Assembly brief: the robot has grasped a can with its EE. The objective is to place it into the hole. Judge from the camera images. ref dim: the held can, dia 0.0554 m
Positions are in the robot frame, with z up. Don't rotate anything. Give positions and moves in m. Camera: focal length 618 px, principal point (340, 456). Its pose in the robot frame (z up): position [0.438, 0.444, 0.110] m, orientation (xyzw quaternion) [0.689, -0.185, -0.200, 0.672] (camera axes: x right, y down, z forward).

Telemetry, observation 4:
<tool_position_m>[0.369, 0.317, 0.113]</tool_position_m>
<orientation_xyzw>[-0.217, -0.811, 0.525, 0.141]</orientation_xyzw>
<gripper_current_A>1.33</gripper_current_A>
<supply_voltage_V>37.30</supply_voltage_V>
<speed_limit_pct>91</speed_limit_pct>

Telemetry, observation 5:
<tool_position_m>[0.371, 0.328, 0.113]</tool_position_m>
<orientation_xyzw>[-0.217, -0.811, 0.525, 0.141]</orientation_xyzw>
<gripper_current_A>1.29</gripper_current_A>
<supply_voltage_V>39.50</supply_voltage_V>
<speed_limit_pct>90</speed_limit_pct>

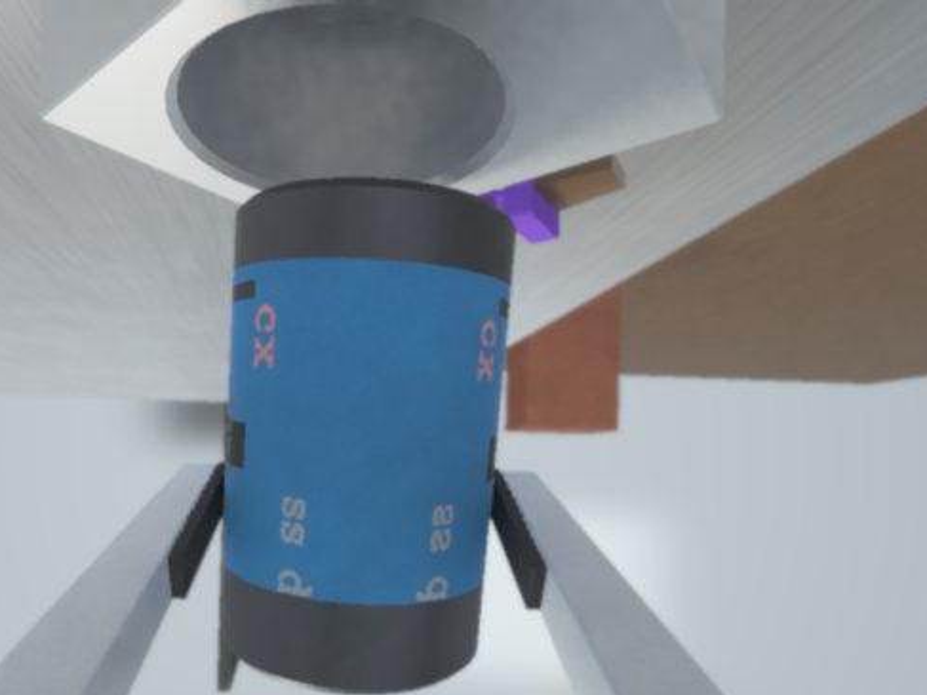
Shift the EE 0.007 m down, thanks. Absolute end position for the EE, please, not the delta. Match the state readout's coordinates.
[0.371, 0.328, 0.106]

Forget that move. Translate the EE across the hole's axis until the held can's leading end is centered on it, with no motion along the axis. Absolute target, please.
[0.367, 0.336, 0.113]

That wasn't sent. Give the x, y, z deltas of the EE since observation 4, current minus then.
[0.002, 0.011, 0.000]

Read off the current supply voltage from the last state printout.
39.50 V

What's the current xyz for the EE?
[0.371, 0.328, 0.113]
